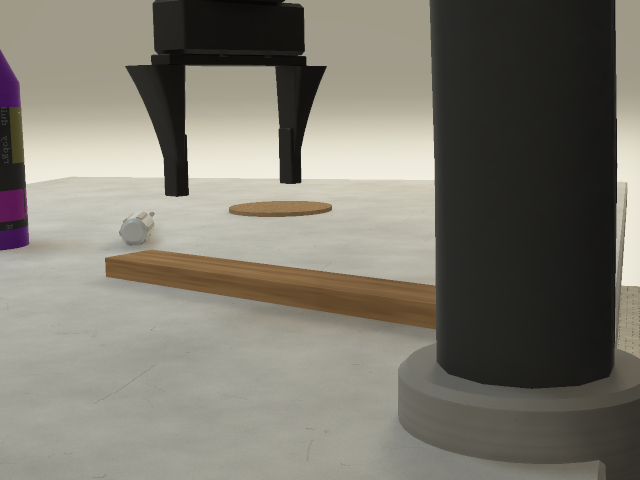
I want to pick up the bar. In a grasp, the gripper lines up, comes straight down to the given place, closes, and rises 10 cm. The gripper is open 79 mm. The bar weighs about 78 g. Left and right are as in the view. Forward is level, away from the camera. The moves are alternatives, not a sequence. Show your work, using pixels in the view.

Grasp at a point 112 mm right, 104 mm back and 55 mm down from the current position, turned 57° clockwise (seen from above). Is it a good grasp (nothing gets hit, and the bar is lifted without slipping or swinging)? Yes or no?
Open fingertips: (371, 315) and (533, 319)
Their height above the table: 6 mm
Way in: clear.
The fingers overlap it by 7 mm from their tips.
They meet a corner or a slope.
That's too steep for friction to hold.
Answer: No

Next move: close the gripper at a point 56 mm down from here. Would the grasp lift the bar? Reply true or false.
Open fingertips: (187, 293) and (287, 273)
Their height above the table: 5 mm
Way in: clear.
The fingers overlap it by 8 mm from their tips.
Width at the pads: 40 mm
Once gripped, the pads press on it about 5° from head-on.
Weight: about 78 g
Center of mass: (275, 283), 24 mm horizontally from the middle of where it's gripped
The pads can hold that.
Answer: true
